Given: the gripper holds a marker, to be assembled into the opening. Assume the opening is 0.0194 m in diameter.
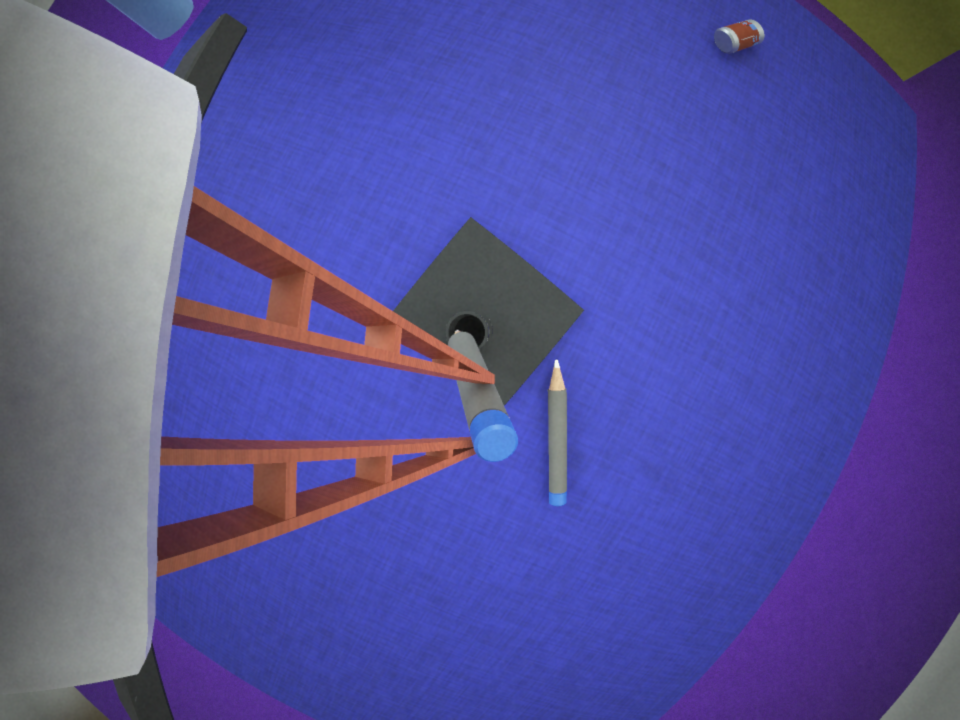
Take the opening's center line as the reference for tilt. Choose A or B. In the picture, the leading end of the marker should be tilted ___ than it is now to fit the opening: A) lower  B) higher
A

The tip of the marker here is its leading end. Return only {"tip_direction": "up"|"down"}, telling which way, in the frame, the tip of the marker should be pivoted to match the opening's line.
{"tip_direction": "down"}

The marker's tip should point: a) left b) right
b
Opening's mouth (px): (466, 332)
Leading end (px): (457, 331)
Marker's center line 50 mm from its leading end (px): (470, 369)
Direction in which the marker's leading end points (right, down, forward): [-0.15, -0.36, 0.92]
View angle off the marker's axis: 19°
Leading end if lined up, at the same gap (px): (466, 332)
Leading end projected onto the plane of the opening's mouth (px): (457, 331)
